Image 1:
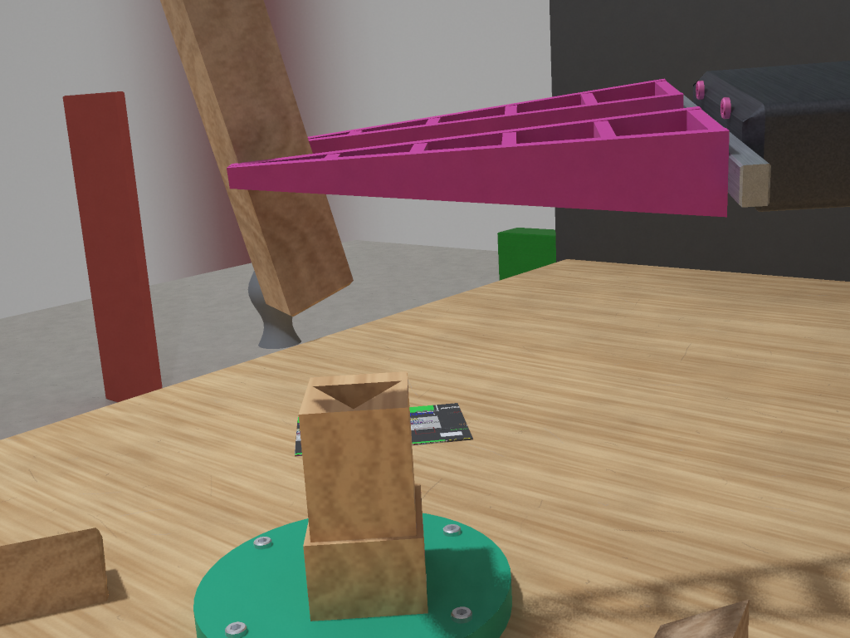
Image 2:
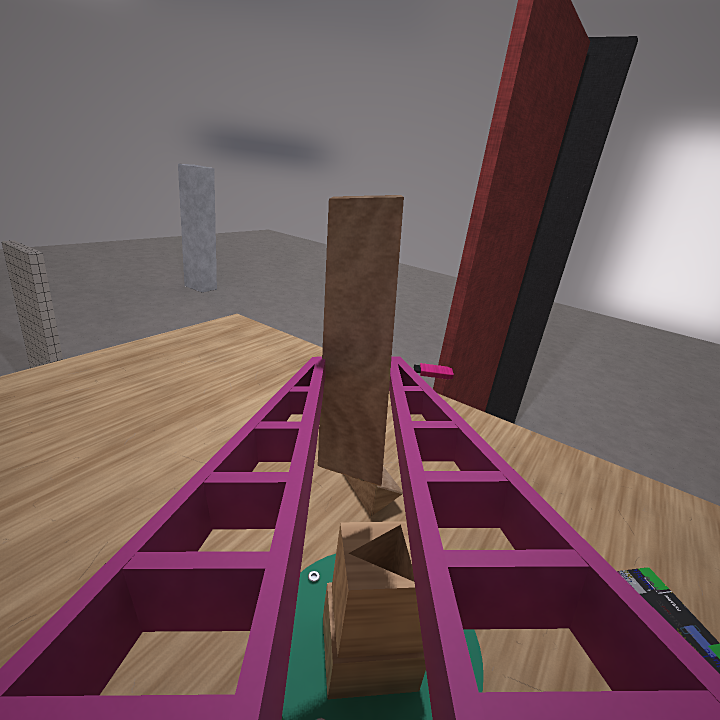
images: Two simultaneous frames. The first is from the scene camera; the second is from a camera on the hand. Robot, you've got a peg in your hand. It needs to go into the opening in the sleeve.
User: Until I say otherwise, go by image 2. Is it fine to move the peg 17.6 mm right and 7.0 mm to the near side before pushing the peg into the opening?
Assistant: Not yet. Tilt the peg's top 5° right and 12° to the near side, pivoting on its tip. Twist it 7° counterclockwise, as seen from its top. Then make that move, and slide it straight in.
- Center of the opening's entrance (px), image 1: (356, 391)
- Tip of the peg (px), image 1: (304, 302)
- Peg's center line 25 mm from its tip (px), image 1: (276, 219)
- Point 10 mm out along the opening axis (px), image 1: (353, 360)
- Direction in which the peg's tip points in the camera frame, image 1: [0.28, 0.93, 0.25]
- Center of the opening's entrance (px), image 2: (388, 552)
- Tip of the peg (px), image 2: (358, 469)
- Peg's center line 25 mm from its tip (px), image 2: (362, 408)
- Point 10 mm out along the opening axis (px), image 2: (392, 534)
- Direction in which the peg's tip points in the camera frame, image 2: [-0.06, 0.98, 0.21]
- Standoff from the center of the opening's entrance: 32.6 mm
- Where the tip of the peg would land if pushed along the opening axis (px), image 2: (349, 530)
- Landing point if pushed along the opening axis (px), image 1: (314, 409)

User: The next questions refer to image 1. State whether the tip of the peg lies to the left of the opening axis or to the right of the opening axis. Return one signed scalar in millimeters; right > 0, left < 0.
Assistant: -13.1

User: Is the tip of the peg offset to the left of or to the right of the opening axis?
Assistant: Left
